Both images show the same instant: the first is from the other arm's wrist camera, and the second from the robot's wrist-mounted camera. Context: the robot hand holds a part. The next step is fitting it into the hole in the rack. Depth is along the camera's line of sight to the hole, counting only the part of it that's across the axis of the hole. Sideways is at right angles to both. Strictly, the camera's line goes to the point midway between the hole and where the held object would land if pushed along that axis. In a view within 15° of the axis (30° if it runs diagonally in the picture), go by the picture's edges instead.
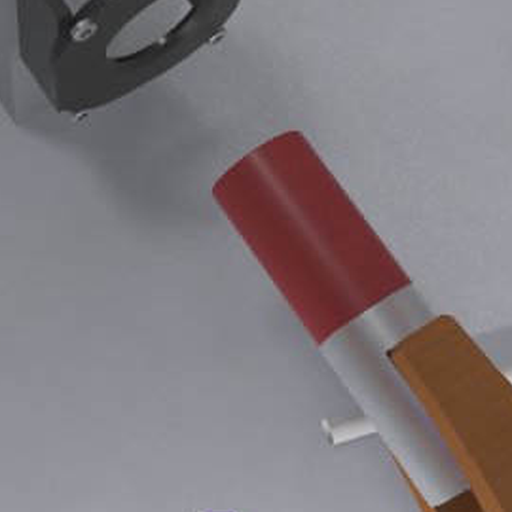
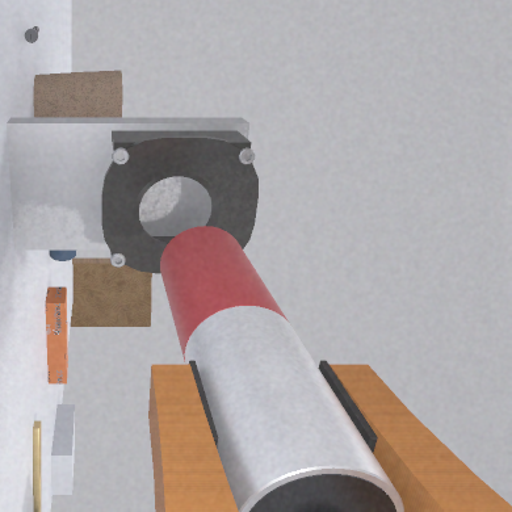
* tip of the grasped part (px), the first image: (255, 162)
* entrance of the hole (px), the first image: (158, 29)
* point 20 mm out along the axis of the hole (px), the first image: (214, 106)
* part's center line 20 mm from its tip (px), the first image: (315, 246)
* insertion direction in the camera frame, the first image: [-0.53, -0.80, 0.29]
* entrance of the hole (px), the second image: (176, 213)
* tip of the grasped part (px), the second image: (201, 263)
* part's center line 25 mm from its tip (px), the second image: (226, 320)
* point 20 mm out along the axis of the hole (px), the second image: (187, 240)
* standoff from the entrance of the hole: 34.2 mm
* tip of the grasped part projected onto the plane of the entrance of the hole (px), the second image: (178, 212)
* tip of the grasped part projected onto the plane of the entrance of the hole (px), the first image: (157, 28)
